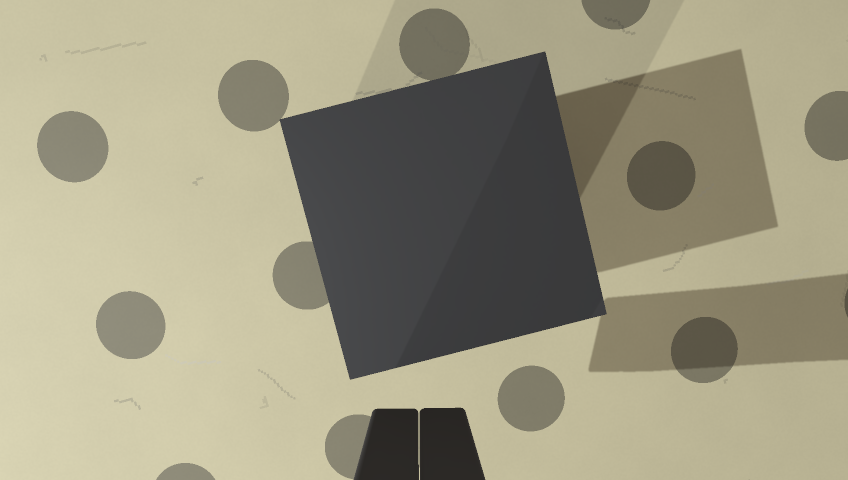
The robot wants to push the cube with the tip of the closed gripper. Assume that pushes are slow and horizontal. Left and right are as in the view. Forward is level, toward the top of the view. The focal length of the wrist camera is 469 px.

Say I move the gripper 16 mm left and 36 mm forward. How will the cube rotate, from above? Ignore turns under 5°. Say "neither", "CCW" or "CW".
CW
